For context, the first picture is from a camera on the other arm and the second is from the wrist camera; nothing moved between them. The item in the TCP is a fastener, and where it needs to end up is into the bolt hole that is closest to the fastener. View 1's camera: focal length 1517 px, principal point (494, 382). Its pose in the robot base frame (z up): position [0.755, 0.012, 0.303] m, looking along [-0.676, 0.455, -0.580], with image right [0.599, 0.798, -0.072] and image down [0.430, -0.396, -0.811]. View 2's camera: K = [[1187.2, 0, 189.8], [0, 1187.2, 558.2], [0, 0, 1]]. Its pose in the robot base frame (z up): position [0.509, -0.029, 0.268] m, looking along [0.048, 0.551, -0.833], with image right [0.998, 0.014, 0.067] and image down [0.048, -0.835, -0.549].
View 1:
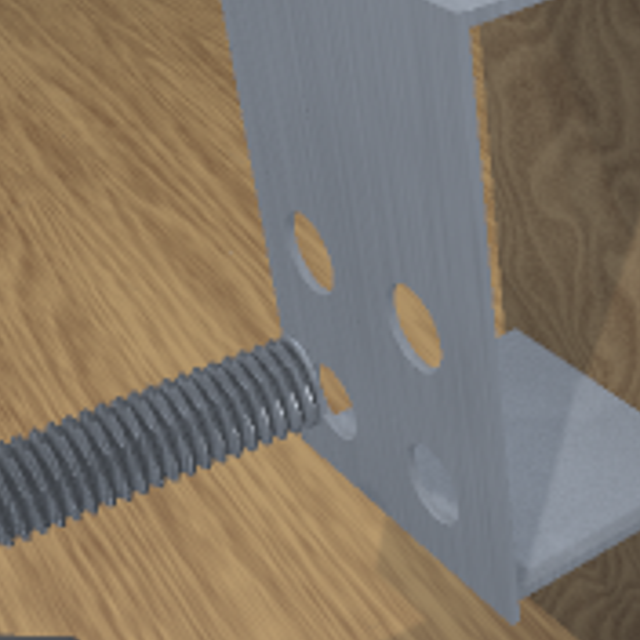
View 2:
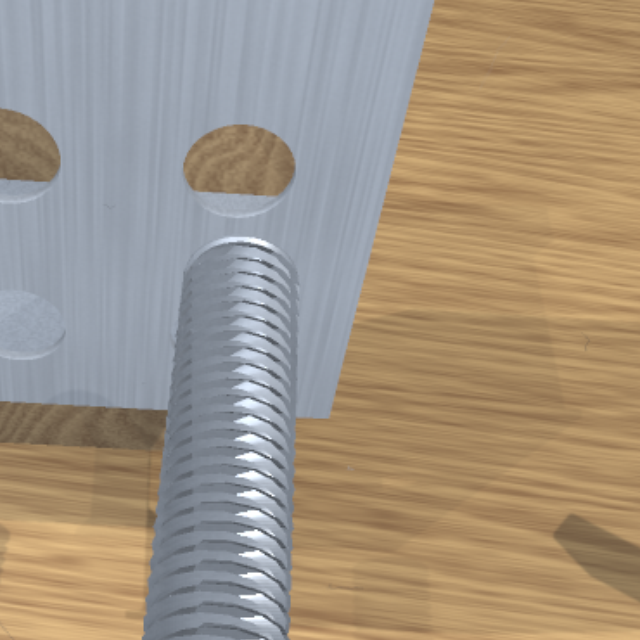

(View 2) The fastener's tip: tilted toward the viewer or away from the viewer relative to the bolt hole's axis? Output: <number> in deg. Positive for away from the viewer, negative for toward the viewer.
2
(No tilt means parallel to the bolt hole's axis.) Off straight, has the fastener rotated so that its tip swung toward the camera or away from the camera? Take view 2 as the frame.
Away from the camera
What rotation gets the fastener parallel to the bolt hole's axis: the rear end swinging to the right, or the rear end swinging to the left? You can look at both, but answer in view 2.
Right
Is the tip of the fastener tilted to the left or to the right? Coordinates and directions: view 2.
The tip is tilted to the right.
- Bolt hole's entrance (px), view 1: (412, 328)
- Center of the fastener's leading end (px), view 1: (303, 379)
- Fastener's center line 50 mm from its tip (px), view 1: (67, 470)
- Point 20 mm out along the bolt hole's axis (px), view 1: (332, 365)
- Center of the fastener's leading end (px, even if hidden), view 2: (241, 277)
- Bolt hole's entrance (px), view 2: (239, 172)
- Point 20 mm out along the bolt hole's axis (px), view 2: (240, 249)
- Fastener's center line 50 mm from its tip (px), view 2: (224, 512)
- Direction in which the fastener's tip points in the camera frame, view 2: [0.07, -0.81, 0.58]
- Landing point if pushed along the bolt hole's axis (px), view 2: (239, 173)
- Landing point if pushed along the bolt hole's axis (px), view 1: (413, 328)
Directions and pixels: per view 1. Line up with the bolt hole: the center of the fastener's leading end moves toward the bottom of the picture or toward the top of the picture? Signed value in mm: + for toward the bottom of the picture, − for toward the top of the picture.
-0.1
